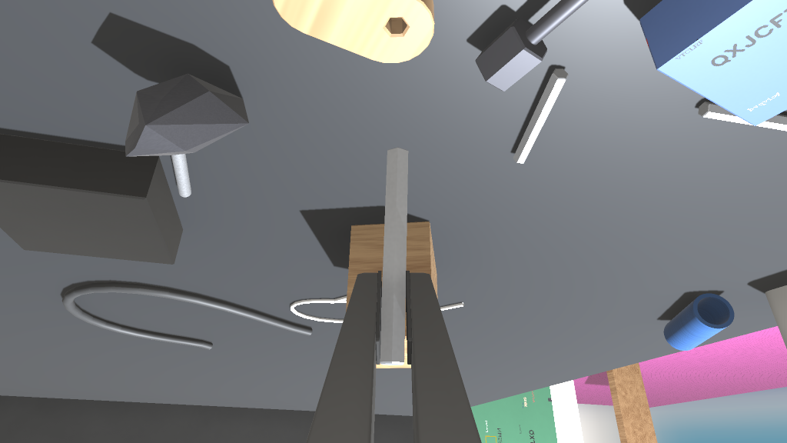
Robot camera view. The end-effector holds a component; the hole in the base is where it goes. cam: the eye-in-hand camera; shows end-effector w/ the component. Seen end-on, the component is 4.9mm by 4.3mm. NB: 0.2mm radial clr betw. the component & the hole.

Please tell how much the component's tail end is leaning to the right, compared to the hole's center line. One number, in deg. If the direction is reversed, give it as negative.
-1

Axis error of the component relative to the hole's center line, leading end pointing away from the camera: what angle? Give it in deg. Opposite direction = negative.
-7

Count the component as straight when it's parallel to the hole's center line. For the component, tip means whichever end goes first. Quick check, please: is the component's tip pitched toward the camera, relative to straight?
Yes

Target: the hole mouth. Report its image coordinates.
(396, 27)

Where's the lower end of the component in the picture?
(397, 152)

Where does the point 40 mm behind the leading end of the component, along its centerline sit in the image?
(392, 354)

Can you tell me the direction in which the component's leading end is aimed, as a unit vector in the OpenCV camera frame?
[0.03, -0.93, 0.37]

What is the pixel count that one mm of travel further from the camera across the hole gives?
3.4

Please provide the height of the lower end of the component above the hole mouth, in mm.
37.5 mm

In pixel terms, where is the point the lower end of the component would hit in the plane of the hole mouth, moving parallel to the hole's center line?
(399, 28)
